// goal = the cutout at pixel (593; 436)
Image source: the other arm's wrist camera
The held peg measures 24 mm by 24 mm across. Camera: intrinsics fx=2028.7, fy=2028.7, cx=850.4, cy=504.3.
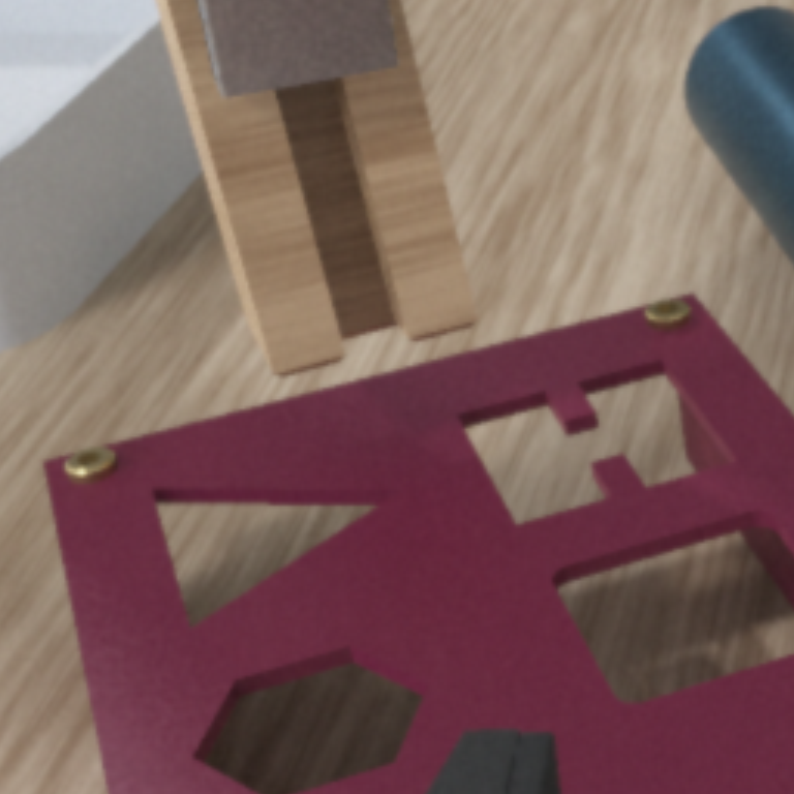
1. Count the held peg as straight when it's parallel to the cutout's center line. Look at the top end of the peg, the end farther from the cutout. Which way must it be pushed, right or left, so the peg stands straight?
Right
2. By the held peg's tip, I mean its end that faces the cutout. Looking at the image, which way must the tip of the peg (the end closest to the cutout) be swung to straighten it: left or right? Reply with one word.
left
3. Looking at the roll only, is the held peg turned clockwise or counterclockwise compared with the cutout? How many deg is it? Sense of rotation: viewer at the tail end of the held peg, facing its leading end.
0.0 degrees
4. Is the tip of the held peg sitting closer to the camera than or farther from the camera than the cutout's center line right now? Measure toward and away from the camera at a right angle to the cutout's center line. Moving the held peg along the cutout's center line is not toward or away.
Farther
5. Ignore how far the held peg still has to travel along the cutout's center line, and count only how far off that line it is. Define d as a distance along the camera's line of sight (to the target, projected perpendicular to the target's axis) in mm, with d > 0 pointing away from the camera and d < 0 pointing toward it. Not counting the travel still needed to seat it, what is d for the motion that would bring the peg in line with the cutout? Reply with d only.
-12
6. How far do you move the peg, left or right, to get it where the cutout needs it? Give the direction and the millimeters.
25 mm right
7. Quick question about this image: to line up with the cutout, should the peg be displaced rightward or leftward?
It should be displaced rightward.
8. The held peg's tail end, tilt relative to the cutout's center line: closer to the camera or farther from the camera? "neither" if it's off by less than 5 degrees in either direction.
Farther
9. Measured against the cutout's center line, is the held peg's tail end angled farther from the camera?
Yes
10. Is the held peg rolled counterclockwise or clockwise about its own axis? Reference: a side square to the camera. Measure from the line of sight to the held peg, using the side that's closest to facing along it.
Counterclockwise
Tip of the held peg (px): (361, 328)
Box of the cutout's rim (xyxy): [462, 361, 728, 521]
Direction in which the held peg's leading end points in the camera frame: [0.15, 0.90, 0.40]
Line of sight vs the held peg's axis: 73.9 degrees
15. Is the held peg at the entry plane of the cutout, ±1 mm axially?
No
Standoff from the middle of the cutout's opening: 13 mm
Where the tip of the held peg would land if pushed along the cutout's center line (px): (382, 422)
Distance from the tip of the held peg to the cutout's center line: 28 mm
